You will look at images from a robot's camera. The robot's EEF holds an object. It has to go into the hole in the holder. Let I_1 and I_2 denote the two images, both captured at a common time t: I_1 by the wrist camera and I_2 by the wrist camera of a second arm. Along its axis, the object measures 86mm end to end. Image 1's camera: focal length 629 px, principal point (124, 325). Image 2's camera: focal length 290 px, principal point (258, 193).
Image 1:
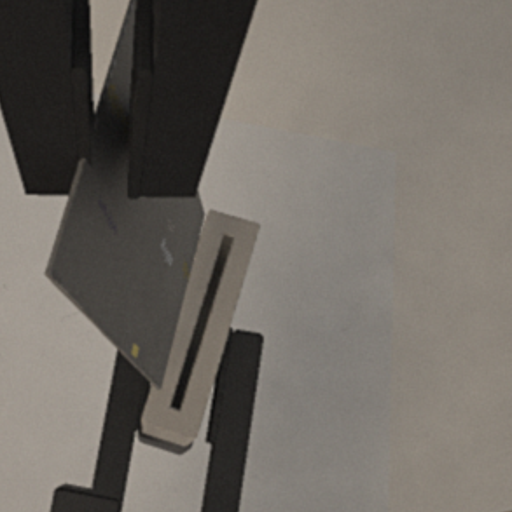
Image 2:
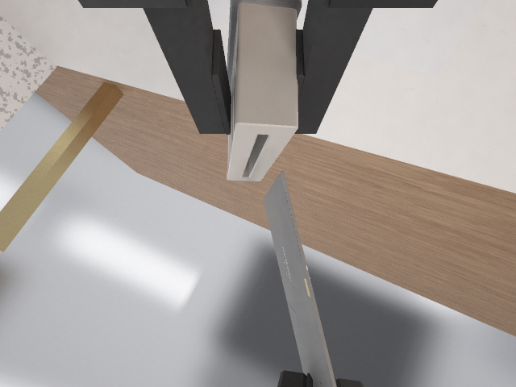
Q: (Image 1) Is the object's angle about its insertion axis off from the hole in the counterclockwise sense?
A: Yes.
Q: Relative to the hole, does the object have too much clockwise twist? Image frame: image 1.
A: No.
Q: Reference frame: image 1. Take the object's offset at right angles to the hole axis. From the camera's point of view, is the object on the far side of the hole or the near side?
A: The far side
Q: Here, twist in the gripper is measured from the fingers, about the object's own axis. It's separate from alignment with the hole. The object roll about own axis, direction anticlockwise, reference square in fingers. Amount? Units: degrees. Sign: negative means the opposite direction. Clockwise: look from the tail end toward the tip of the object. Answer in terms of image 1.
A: -15
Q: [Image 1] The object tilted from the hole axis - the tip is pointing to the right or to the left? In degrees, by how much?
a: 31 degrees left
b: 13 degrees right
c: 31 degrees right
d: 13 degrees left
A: b
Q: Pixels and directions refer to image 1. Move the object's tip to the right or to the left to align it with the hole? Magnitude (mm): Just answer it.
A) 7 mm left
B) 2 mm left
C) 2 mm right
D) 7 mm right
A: D
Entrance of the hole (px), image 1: (203, 319)
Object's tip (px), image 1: (182, 299)
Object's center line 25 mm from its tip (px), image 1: (166, 265)
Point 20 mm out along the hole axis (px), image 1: (210, 300)
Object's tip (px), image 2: (270, 187)
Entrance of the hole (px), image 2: (252, 162)
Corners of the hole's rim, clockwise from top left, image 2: (258, 134), (269, 135), (248, 178), (241, 177)
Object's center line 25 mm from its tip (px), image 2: (286, 253)
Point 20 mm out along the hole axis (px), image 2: (251, 215)
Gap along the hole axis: 9 mm
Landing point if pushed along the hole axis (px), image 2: (271, 163)
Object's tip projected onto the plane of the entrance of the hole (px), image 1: (180, 308)
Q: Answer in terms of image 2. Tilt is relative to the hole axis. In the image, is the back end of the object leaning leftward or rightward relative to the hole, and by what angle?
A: Rightward, 13°
